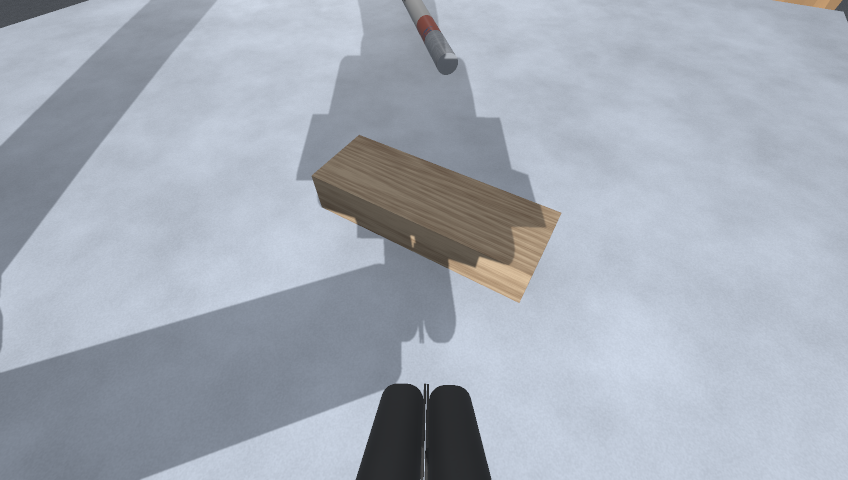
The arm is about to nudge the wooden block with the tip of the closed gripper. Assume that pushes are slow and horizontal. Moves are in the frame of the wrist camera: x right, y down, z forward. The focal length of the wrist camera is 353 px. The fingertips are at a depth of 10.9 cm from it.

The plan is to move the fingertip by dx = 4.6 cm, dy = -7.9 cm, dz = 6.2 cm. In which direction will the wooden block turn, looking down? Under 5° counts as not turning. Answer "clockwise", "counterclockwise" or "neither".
counterclockwise

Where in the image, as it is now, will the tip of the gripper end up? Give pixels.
(519, 179)

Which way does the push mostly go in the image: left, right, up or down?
up

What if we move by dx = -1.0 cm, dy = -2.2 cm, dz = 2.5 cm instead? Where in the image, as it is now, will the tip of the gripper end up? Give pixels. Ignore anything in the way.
(400, 312)
